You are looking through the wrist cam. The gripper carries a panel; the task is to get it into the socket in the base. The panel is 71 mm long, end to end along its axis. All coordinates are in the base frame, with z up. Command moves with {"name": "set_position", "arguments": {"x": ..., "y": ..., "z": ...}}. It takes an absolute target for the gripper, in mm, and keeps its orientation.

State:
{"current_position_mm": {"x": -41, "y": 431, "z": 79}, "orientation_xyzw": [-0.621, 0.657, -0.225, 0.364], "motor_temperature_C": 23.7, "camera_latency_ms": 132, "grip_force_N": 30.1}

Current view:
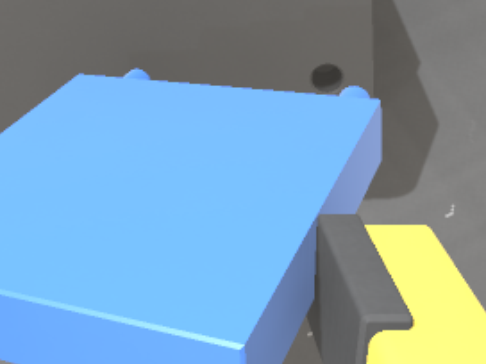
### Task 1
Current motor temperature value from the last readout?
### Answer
23.7 C

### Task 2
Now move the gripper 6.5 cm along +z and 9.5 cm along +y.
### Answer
{"name": "set_position", "arguments": {"x": -41, "y": 526, "z": 144}}
